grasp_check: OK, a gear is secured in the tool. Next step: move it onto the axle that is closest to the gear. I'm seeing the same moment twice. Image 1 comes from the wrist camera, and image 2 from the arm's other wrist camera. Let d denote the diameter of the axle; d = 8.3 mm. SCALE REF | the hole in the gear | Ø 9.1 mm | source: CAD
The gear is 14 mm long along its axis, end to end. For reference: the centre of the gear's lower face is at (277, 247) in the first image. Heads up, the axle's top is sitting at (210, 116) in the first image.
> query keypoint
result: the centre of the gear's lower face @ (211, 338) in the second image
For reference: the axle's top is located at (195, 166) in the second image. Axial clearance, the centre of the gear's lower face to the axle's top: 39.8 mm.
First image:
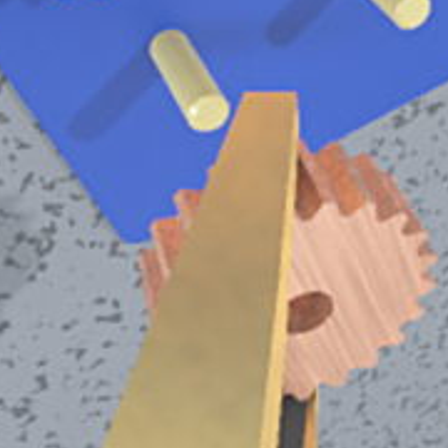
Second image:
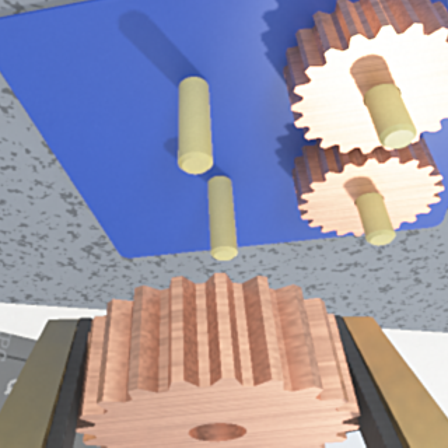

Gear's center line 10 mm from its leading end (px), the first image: (296, 291)
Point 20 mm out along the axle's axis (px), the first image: (247, 178)
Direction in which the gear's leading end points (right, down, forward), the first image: [-0.39, -0.60, 0.70]
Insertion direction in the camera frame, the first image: [-0.48, -0.58, 0.66]
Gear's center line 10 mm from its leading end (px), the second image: (215, 400)
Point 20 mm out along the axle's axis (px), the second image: (197, 242)
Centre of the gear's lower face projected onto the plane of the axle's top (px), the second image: (204, 160)
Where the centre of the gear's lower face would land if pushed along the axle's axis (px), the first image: (198, 111)
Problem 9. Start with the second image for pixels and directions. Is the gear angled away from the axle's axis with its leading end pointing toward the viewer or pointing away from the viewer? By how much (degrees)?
Away, 5°
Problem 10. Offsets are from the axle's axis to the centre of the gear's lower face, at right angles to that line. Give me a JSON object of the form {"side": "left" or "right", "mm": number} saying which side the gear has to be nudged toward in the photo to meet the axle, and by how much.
{"side": "left", "mm": 2}
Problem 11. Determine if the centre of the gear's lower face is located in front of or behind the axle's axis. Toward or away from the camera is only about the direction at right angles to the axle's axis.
In front
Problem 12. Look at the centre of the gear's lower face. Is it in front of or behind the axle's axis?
In front
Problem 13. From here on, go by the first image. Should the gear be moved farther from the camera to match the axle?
Yes
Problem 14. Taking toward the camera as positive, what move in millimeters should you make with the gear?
-3 mm
